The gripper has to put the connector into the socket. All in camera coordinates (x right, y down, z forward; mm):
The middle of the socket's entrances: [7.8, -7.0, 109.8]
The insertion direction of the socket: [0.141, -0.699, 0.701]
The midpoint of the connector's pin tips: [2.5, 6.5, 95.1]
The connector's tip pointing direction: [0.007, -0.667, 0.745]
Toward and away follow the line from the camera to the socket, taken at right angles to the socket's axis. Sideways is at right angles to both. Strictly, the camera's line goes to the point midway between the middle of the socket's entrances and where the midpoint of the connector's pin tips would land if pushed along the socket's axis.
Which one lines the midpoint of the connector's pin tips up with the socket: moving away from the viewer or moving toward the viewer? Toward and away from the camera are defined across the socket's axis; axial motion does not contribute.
away
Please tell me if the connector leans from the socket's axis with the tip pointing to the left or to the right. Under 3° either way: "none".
left
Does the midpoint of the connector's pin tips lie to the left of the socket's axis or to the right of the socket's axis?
left
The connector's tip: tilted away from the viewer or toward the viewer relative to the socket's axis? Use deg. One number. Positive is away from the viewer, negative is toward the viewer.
+3.6
